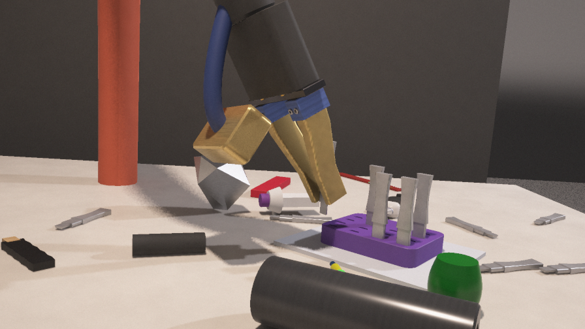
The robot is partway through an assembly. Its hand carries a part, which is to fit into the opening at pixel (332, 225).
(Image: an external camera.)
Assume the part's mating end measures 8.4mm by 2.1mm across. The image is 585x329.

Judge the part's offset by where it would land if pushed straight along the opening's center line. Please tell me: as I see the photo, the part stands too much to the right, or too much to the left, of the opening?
Too much to the left
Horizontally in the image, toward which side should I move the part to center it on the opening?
The right.
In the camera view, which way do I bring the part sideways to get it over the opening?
To the right
